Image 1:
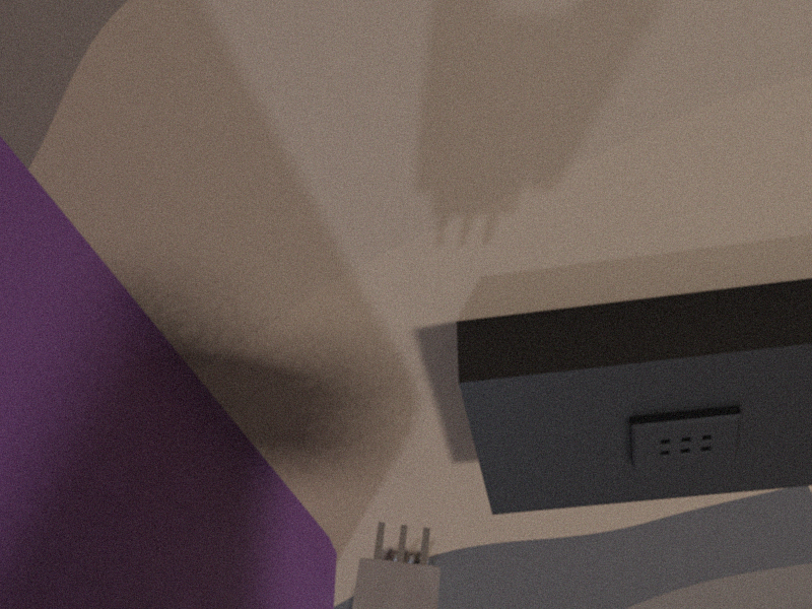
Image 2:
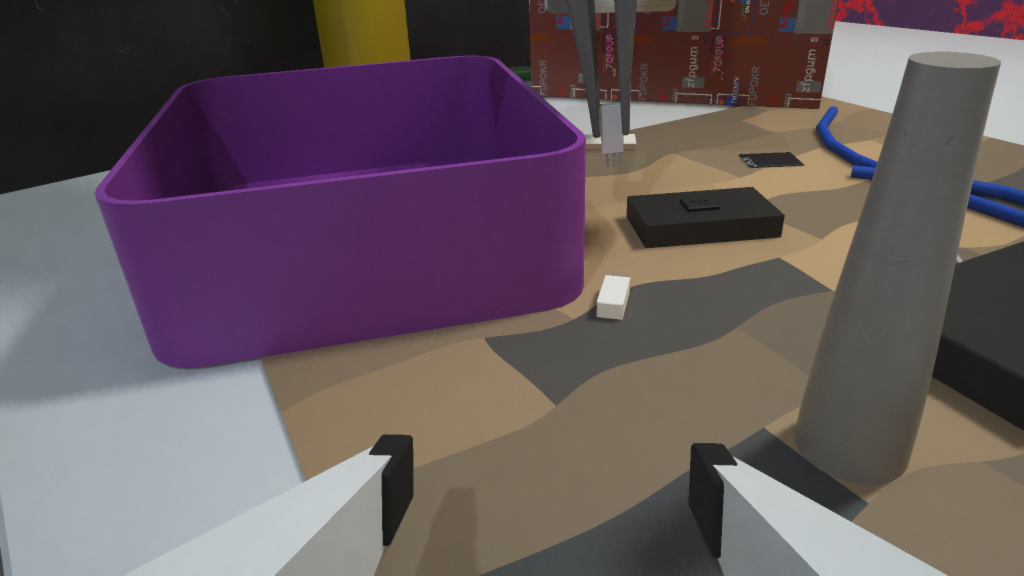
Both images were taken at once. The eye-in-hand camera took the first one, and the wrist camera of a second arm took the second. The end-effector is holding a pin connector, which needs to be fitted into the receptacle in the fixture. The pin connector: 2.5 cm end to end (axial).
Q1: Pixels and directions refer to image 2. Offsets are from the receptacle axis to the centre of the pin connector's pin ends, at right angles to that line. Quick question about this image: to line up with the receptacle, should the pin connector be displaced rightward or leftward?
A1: It should be displaced rightward.
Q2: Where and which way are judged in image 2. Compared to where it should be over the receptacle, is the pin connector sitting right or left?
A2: left
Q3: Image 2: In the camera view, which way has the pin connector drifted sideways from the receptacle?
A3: To the left
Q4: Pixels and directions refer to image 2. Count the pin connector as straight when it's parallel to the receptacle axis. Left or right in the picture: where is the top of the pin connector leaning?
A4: Left
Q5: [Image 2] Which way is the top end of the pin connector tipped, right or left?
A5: It's tipped left.
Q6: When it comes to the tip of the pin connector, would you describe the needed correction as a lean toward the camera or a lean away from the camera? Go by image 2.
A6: Away
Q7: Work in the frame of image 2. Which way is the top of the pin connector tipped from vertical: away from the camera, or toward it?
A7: away
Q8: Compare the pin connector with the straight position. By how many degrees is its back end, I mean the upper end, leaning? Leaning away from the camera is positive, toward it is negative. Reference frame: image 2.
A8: +8°
